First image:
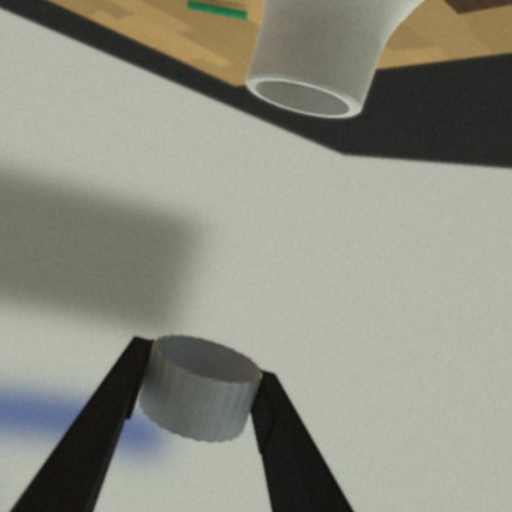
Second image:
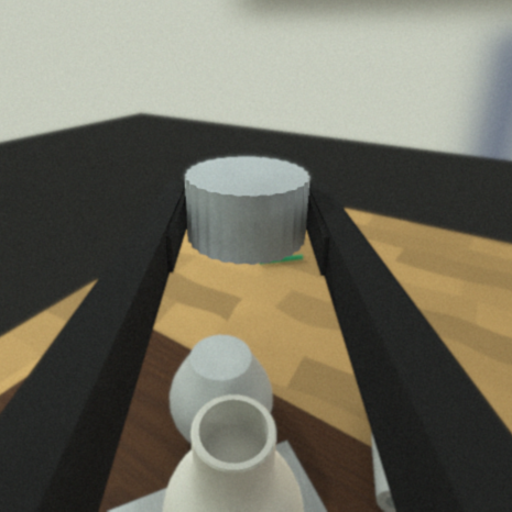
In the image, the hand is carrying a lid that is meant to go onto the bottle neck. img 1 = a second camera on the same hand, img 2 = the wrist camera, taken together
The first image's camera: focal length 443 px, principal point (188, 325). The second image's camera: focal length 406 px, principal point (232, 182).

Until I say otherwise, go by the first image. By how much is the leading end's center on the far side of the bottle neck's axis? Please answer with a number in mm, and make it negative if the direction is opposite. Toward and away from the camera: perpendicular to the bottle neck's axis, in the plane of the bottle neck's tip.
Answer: +3.9
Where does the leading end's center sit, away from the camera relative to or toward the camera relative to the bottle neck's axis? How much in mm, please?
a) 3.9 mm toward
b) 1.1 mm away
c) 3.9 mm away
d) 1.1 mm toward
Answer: c
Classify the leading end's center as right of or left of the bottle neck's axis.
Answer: Left
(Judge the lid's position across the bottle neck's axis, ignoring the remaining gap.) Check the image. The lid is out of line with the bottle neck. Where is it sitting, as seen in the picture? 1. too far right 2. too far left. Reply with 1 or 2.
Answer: 2
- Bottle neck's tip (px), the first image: (301, 99)
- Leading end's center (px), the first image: (207, 357)
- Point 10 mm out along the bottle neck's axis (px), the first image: (290, 135)
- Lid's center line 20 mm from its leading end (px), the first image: (192, 406)
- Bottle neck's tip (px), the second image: (233, 428)
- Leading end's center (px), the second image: (246, 233)
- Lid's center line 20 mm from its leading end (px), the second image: (246, 178)
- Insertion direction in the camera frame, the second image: [0.00, 0.94, 0.34]
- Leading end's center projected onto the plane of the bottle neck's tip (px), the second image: (243, 419)
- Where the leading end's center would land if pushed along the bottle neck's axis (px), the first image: (285, 98)
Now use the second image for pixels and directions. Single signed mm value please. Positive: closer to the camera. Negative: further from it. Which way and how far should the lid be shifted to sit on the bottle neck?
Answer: 4.3
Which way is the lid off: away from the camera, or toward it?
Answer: away
